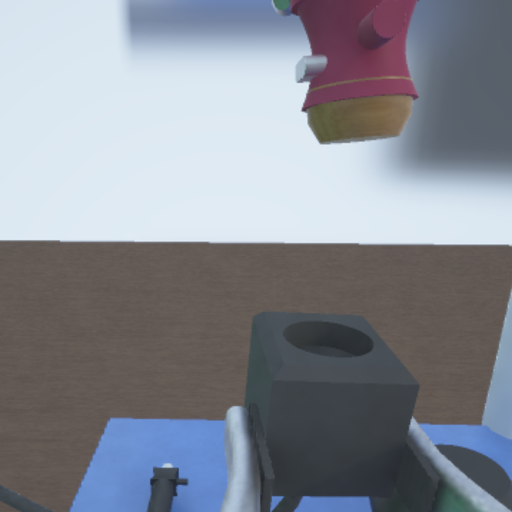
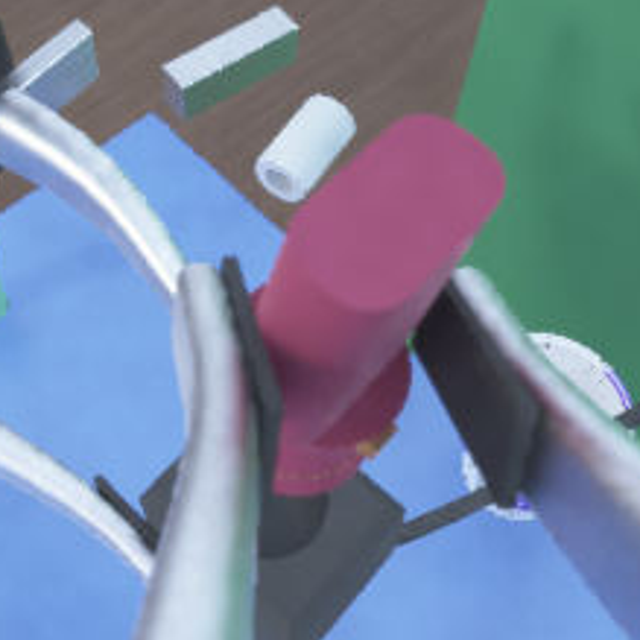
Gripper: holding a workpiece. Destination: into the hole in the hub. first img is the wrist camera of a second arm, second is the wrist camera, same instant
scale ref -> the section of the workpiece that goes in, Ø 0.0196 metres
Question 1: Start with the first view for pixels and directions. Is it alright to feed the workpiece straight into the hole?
No. Swing the workpiece's tail end 10° right and 5° towards the camera, pivoting on its tip. Move the workpiece 4 mm towards the camera. Then slide it straight in.
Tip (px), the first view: (358, 139)
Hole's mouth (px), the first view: (328, 337)
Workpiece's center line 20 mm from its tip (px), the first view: (357, 24)
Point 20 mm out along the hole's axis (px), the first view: (342, 249)
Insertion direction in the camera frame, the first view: [-0.07, 0.91, 0.41]
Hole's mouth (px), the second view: (267, 496)
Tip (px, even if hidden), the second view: (280, 427)
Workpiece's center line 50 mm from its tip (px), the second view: (380, 243)
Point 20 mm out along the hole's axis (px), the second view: (266, 456)
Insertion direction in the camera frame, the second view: [0.10, 0.59, 0.80]
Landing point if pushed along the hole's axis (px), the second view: (281, 515)
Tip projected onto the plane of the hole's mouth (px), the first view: (327, 331)
